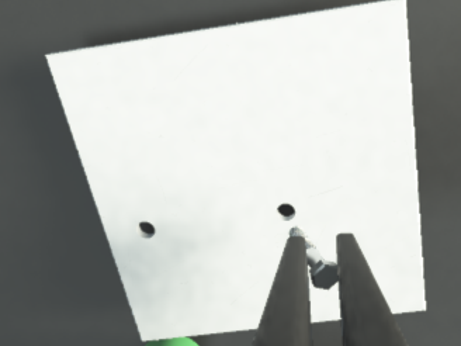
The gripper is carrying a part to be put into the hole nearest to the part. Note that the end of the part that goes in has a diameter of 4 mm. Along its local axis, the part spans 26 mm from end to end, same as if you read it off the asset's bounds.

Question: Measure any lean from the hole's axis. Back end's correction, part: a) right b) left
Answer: b
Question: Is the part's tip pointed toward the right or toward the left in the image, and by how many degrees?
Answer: Toward the left, 18°
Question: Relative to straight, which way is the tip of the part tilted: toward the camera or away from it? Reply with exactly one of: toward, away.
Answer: away
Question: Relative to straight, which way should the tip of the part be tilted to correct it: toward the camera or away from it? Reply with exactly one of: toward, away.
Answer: toward
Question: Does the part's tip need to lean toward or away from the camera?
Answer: It needs to lean toward the camera.
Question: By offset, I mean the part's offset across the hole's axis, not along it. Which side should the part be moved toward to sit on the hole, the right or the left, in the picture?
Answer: left
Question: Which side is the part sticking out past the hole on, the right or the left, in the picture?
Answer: right
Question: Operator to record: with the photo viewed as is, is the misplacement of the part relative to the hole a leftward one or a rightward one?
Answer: Rightward
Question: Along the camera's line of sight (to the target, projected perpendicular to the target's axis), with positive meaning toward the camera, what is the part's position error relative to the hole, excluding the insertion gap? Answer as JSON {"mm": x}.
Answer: {"mm": 1.9}
